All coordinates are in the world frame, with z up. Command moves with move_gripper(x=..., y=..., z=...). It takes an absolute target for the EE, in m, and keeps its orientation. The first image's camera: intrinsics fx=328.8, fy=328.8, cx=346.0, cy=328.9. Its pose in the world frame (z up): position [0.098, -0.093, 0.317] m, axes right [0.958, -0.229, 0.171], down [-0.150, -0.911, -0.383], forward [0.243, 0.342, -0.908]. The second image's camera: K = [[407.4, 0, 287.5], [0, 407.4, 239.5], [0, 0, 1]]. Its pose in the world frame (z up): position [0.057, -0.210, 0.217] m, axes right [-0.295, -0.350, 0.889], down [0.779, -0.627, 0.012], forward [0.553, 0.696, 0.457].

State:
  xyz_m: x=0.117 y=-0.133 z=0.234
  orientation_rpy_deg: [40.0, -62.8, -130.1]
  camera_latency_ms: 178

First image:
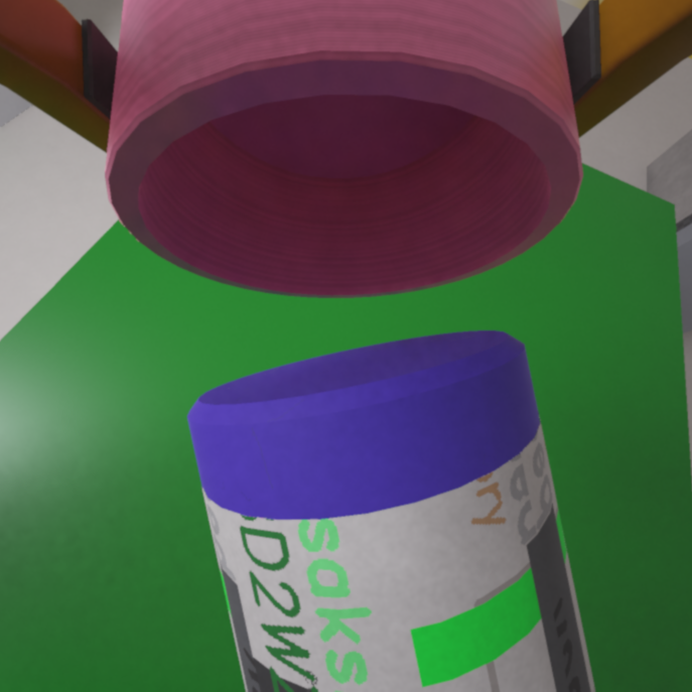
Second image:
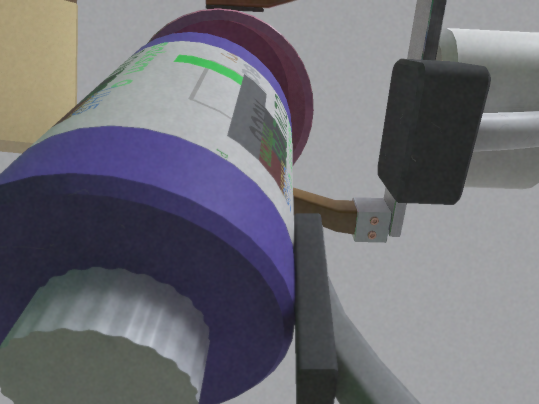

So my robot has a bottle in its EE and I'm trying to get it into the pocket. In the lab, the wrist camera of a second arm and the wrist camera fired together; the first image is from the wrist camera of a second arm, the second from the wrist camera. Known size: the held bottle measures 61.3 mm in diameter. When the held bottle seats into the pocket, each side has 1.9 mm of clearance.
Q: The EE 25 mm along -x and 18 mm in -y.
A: move_gripper(x=0.092, y=-0.151, z=0.234)
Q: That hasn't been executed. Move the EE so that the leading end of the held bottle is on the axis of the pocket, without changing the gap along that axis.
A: move_gripper(x=0.114, y=-0.134, z=0.242)
